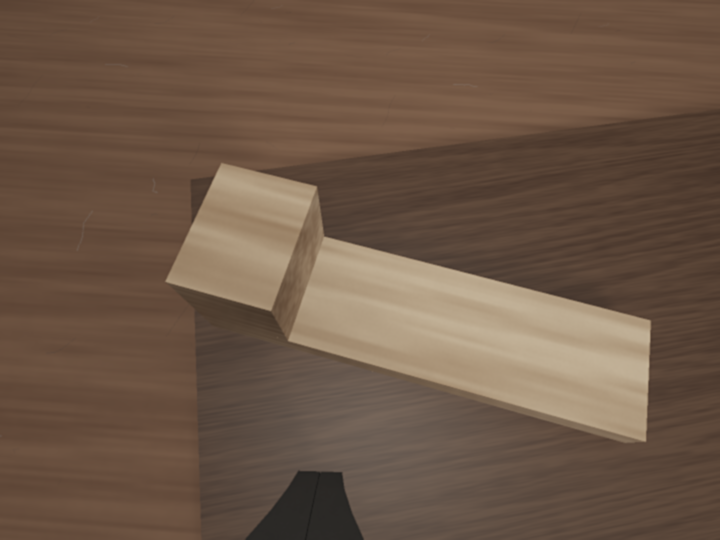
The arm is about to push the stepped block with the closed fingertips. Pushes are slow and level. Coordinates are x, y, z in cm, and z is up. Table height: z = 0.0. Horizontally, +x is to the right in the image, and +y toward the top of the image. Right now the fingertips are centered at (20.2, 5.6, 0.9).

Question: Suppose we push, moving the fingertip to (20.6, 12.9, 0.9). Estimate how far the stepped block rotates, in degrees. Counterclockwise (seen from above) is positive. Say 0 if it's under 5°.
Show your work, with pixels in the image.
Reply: The push goes from (320, 485) to (339, 252).
In the image, it goes mostly up.
The center of mass is at (366, 300).
The push's line passes left of the center of mass.
Pushing up, left of the center of mass, turns it clockwise.
Answer: -24
